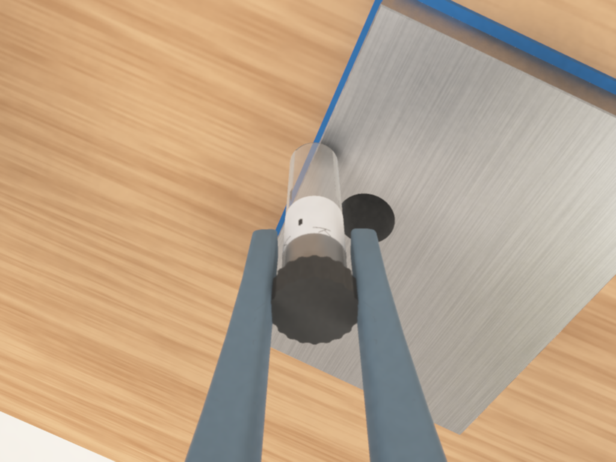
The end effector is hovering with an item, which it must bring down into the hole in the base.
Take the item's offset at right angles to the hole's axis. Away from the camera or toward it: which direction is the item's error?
Toward the camera.

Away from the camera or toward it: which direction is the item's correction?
Away from the camera.

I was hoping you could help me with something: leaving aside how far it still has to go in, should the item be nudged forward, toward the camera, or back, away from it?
back

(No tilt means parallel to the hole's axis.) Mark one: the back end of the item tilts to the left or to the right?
right

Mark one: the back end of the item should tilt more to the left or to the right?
left

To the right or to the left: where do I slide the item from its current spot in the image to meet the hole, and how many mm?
To the right, 17.6 mm
